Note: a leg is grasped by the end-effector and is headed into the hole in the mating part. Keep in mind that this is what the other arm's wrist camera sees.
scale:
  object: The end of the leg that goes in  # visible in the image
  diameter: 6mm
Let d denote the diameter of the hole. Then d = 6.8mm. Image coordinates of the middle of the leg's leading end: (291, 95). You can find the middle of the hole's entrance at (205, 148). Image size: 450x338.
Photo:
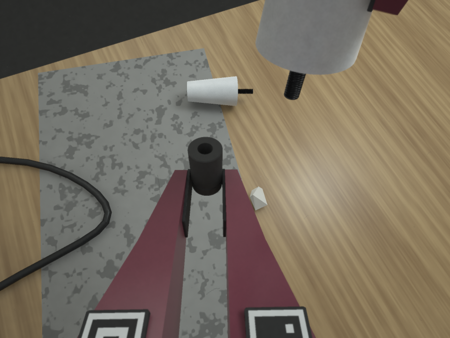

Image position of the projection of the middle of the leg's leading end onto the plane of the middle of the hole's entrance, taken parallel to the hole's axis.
(279, 139)
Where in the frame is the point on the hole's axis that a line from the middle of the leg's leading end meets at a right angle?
(202, 104)
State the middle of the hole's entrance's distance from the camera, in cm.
11.5 cm
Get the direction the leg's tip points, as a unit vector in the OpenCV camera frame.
[-0.04, 0.62, 0.78]
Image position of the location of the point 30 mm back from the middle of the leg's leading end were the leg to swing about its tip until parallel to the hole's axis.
(313, 9)
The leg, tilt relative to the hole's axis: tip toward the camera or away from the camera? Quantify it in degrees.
0°
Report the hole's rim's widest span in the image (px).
16 px
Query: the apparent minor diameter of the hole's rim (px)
11 px
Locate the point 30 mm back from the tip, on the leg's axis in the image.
(315, 9)
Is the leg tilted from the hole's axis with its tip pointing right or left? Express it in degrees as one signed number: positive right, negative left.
-1
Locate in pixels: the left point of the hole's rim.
(197, 147)
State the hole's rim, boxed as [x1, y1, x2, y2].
[197, 142, 212, 154]
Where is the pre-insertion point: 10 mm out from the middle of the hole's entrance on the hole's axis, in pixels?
(204, 131)
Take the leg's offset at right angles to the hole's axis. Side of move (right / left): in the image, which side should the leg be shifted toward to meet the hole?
Left
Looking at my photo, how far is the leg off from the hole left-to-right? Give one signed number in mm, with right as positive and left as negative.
+32.6 mm
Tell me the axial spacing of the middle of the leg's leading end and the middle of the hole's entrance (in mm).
23.8 mm
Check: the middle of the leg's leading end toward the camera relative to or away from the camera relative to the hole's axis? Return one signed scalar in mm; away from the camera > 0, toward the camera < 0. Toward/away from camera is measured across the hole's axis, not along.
9.8
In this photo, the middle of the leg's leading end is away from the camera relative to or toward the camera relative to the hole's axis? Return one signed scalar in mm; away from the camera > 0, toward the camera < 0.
9.8
